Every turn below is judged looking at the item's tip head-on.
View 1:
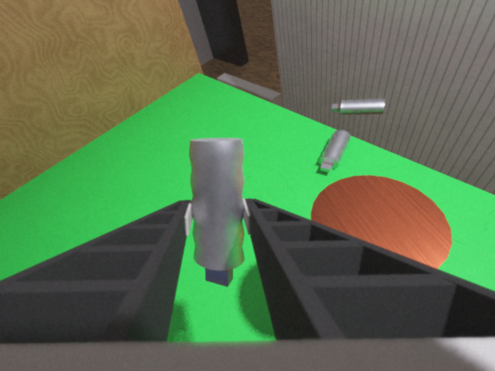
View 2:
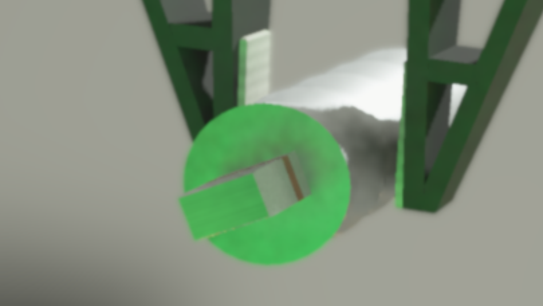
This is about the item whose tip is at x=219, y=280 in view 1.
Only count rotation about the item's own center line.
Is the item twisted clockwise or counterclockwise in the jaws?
Counterclockwise
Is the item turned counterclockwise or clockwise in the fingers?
Counterclockwise
